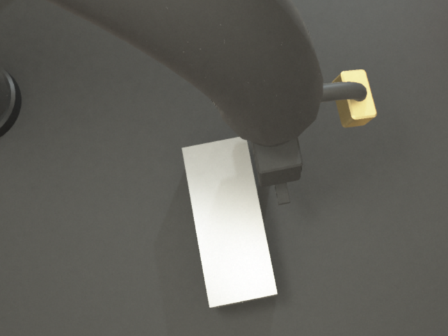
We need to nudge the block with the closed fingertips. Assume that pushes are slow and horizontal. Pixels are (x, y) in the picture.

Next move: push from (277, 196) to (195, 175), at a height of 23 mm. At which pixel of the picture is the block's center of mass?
(230, 222)

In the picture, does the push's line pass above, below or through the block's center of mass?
Above it

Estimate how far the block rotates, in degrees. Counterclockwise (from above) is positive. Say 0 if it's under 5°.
35
